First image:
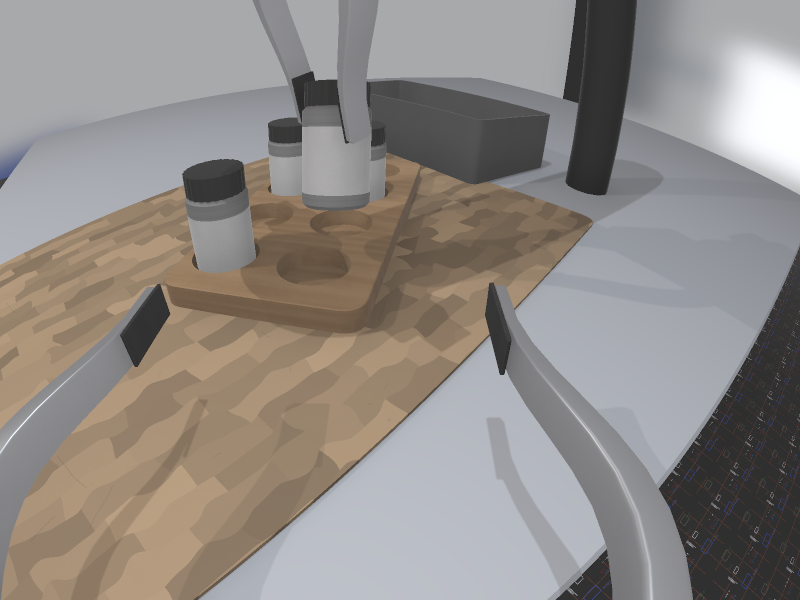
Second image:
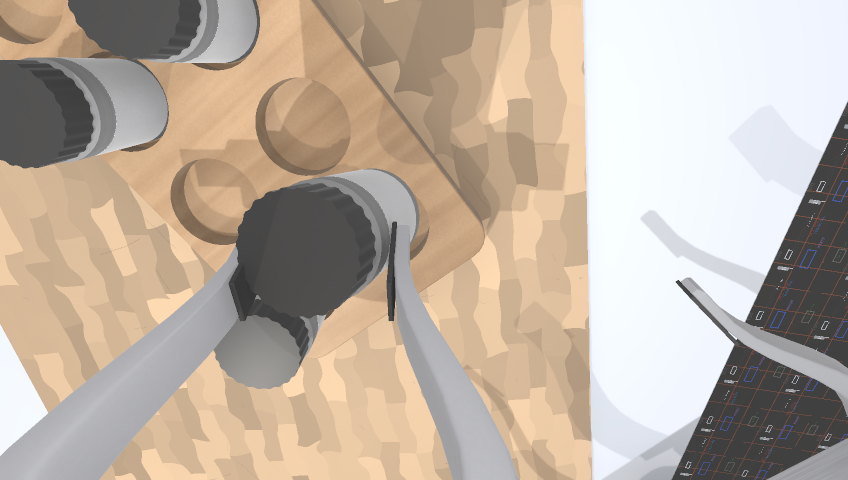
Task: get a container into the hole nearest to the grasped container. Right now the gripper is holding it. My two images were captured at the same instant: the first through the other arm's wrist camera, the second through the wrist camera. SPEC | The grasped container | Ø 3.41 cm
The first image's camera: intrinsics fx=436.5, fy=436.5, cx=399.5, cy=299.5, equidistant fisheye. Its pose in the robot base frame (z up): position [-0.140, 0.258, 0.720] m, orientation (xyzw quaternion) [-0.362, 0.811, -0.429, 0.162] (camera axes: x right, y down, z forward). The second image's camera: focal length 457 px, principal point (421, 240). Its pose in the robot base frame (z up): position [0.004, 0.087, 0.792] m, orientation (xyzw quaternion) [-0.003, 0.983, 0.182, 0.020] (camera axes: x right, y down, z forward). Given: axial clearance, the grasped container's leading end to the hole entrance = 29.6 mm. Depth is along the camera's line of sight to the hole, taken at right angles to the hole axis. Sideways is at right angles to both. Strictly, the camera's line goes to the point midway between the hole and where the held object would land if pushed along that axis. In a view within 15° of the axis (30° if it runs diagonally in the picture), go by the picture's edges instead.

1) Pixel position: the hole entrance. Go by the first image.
(313, 264)
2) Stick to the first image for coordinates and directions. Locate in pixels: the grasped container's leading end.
(335, 205)
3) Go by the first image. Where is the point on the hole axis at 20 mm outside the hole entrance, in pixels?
(311, 230)
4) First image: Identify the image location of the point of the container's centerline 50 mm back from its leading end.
(337, 106)
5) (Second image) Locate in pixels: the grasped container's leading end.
(375, 214)
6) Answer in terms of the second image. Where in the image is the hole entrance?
(384, 226)
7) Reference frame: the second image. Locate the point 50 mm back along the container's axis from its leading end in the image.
(317, 243)
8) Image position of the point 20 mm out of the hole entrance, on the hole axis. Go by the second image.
(378, 242)
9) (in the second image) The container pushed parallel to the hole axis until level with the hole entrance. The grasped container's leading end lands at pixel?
(384, 193)
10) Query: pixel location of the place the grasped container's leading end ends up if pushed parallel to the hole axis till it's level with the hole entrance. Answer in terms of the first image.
(337, 255)
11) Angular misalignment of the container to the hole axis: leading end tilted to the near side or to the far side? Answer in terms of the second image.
far side
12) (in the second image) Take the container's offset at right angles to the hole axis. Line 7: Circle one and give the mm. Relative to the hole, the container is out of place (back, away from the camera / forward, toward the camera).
Forward, toward the camera, 14.0 mm
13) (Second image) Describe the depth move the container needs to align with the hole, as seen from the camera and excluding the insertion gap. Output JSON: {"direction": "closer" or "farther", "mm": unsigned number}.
{"direction": "farther", "mm": 14.0}
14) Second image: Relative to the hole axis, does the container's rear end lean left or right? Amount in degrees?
left, 12.4°
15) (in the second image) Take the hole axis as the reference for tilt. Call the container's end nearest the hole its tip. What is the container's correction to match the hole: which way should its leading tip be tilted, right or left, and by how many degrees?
Left, 12.4 degrees
